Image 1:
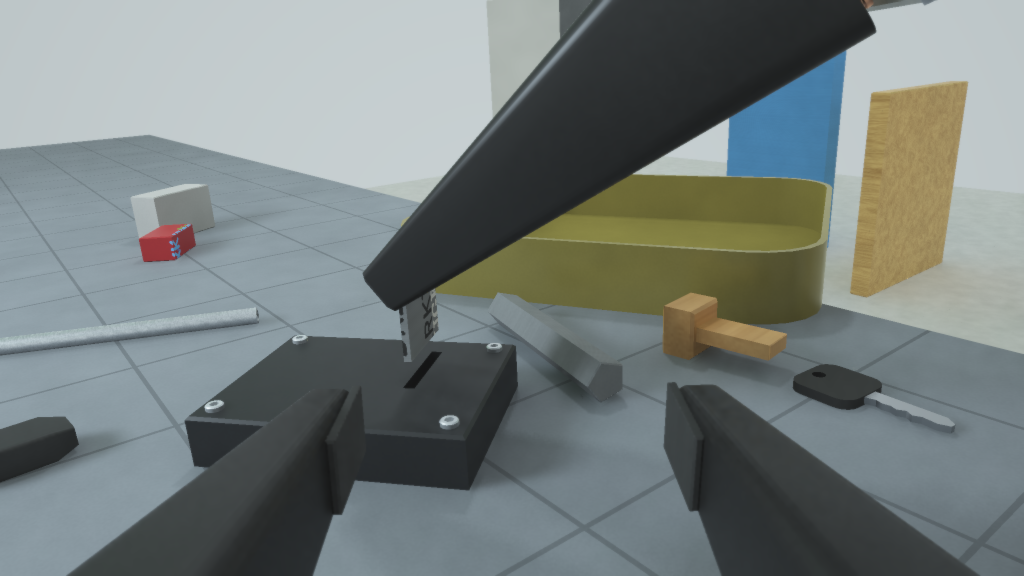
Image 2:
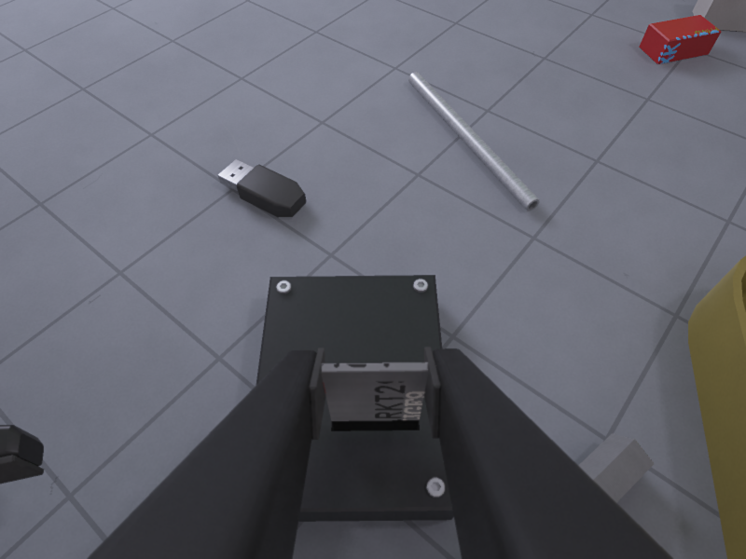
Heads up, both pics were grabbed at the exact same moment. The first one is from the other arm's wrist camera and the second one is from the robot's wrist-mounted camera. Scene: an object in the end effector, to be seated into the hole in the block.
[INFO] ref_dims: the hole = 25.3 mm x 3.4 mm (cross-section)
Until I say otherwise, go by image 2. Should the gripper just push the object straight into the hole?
Yes. It's lined up and straight, so slide it straight in.
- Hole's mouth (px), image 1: [423, 369]
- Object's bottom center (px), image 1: [422, 345]
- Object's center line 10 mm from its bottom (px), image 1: [419, 312]
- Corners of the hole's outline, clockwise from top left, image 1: [431, 351], [442, 352], [414, 388], [402, 388]
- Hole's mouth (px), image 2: [375, 425]
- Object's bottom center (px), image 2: [375, 417]
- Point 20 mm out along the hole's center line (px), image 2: [374, 398]
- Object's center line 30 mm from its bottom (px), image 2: [374, 370]
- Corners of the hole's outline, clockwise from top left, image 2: [331, 419], [419, 418], [419, 430], [331, 431]
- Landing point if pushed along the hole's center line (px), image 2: [375, 426]
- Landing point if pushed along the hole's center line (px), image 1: [424, 369]

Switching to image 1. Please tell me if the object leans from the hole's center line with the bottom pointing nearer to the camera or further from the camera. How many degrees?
0°
